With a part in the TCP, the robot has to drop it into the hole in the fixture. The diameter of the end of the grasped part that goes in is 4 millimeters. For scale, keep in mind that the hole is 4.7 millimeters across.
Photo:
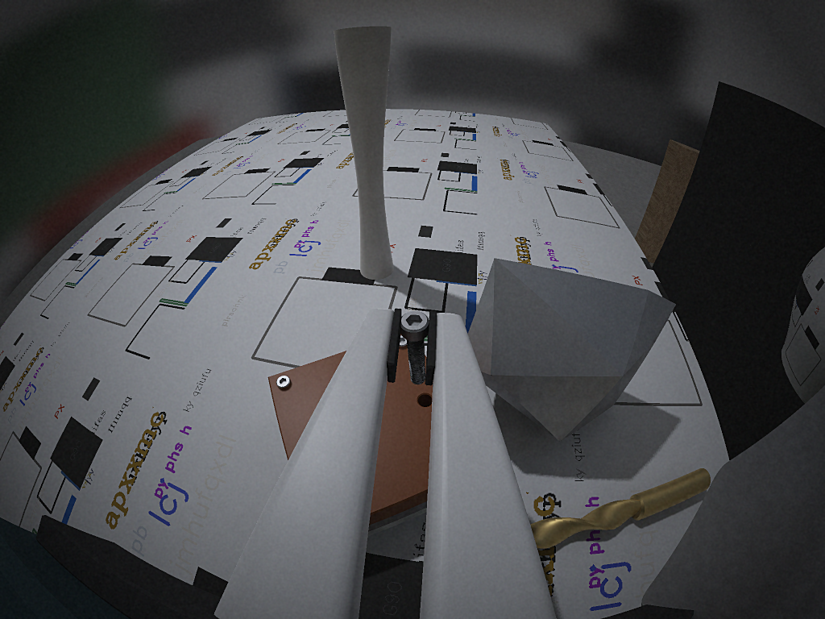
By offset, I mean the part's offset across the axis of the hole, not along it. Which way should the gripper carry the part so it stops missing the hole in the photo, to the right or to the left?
It should carry it to the right.

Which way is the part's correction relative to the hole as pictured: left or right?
Right

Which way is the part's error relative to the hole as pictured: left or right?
Left

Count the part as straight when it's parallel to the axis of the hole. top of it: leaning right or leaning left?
left

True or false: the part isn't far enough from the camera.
True

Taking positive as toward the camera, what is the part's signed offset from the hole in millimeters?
+5.8 mm
